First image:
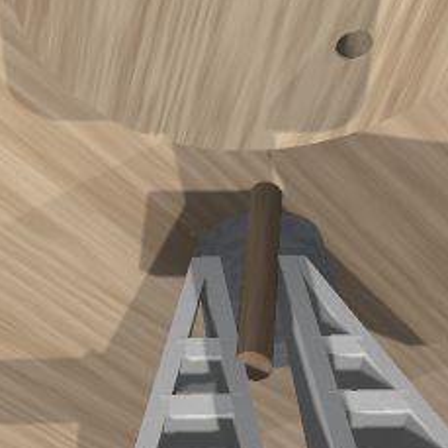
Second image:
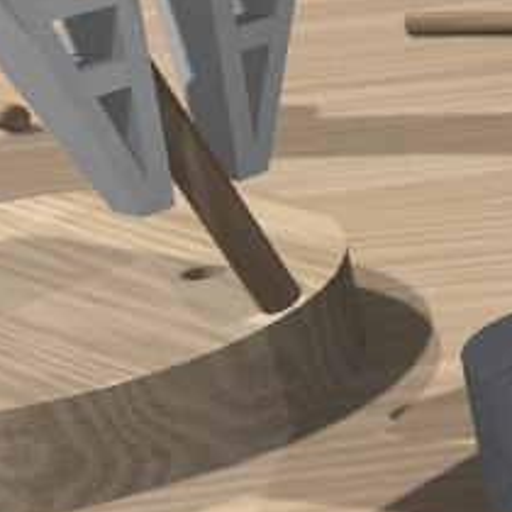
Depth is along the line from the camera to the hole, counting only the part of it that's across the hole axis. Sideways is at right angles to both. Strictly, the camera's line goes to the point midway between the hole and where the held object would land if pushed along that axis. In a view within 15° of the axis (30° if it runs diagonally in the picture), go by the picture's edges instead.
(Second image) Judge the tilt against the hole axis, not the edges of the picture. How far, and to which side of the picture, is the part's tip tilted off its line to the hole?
18° to the right
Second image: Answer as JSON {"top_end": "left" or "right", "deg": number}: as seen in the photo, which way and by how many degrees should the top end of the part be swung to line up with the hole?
{"top_end": "right", "deg": 18}
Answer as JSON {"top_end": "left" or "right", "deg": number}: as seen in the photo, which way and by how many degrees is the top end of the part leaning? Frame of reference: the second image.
{"top_end": "left", "deg": 18}
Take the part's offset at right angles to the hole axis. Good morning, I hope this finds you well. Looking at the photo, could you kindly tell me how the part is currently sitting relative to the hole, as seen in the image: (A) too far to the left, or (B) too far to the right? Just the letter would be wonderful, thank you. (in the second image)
B
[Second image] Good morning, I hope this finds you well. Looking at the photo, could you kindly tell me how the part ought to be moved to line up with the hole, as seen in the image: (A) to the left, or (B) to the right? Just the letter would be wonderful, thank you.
A
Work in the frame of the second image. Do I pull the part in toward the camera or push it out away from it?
Push it out away from the camera, 25 mm.
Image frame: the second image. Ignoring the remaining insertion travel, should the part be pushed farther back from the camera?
Yes.
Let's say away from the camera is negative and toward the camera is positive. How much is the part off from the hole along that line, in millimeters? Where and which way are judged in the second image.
+25 mm
